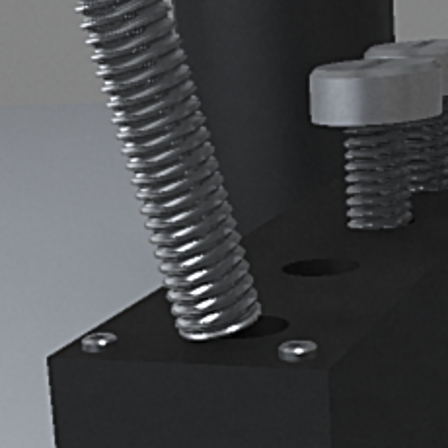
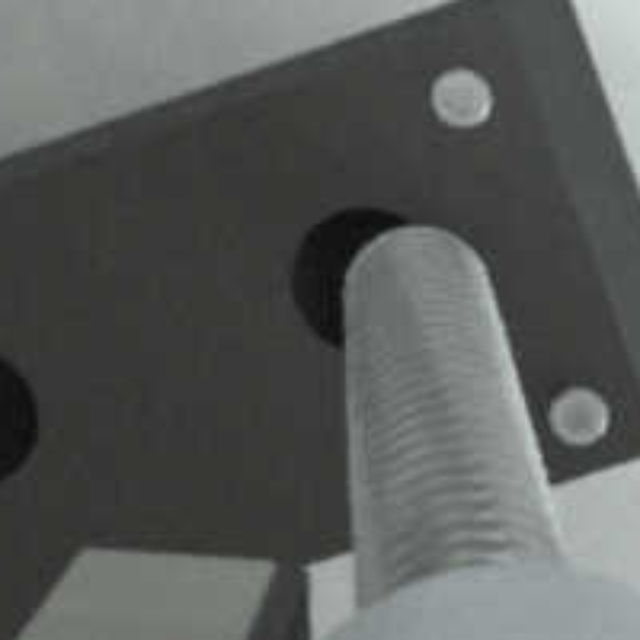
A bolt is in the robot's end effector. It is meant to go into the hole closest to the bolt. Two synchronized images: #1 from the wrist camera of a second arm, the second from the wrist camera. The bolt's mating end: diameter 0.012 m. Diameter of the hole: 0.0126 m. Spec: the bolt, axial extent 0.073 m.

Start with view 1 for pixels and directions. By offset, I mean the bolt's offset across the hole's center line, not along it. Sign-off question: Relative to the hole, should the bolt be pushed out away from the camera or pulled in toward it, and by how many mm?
Out away from the camera, 3.1 mm
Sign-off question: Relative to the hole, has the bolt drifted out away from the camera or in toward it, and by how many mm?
In toward the camera, 3.1 mm
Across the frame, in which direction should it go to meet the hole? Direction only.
right
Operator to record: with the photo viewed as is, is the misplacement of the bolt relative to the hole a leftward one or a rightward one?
Leftward
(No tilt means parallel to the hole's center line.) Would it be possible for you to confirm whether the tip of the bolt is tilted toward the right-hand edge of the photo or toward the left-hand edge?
It is tilted toward the right-hand edge.
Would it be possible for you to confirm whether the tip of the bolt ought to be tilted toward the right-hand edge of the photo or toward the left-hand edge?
It ought to be tilted toward the left-hand edge.
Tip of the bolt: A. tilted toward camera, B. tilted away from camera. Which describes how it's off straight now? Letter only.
B
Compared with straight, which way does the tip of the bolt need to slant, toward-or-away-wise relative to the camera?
Toward the camera
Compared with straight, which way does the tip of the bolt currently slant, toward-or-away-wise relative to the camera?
Away from the camera
